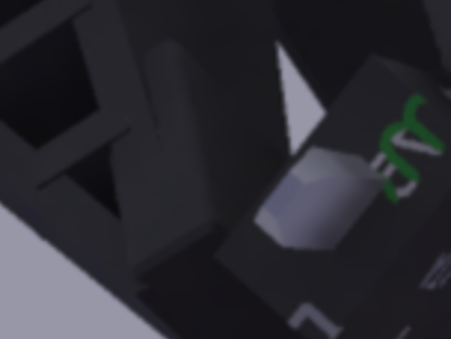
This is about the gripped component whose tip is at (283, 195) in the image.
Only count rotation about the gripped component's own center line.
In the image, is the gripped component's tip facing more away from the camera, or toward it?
toward
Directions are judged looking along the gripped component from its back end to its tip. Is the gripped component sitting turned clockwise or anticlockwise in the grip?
clockwise
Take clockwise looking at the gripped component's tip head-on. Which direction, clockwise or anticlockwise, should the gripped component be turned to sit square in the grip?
clockwise
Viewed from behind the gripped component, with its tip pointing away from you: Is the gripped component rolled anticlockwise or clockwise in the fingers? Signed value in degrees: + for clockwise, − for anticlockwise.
20.3
